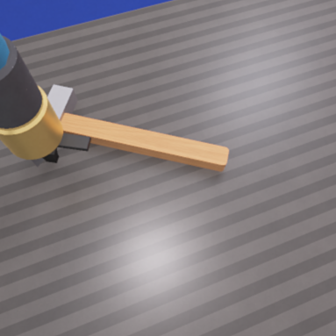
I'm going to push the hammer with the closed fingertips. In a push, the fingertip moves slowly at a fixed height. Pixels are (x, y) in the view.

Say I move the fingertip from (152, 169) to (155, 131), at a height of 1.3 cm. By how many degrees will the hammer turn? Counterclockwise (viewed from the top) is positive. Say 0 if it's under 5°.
15
